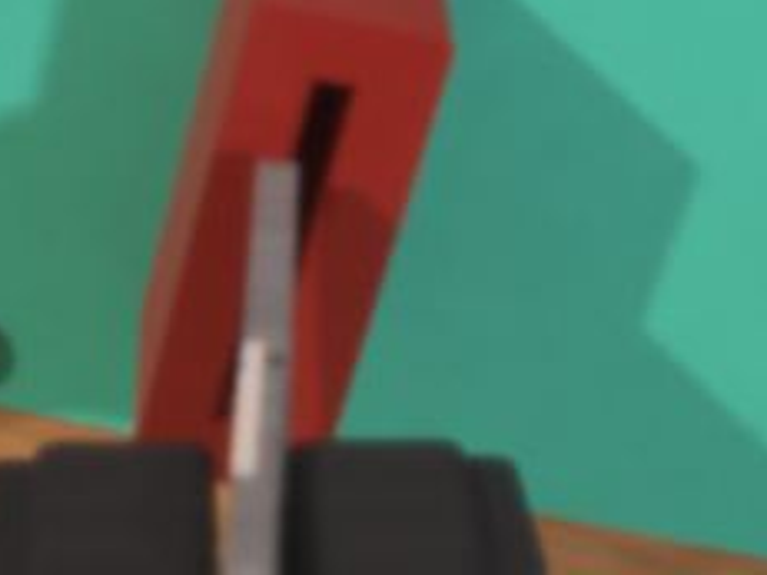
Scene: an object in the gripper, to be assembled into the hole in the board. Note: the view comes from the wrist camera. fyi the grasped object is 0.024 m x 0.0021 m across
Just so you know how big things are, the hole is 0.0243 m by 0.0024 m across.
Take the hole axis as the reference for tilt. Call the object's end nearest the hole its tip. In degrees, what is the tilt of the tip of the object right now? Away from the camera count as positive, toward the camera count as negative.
+2°

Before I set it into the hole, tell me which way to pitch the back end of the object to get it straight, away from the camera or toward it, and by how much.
Away from the camera by 2°

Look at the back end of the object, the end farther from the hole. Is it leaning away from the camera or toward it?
Toward it

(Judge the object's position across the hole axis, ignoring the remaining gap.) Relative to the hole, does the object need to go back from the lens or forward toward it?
Forward toward the lens, 3 mm.

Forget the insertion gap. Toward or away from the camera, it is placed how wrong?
Too far away from the camera

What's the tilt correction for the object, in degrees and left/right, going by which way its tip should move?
3° left

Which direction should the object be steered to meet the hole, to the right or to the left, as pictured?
It should be steered to the right.

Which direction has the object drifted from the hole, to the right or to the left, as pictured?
It has drifted to the left.

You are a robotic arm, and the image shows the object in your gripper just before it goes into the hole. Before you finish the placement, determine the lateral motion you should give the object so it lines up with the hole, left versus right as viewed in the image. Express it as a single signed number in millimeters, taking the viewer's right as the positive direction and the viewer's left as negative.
+1 mm

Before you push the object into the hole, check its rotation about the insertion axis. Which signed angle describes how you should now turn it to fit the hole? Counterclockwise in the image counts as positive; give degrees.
-12°

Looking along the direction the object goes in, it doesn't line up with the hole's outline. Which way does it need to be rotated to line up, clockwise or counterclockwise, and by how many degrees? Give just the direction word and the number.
clockwise 12

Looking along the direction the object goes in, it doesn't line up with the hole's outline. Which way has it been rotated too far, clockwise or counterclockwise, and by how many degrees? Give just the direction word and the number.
counterclockwise 12
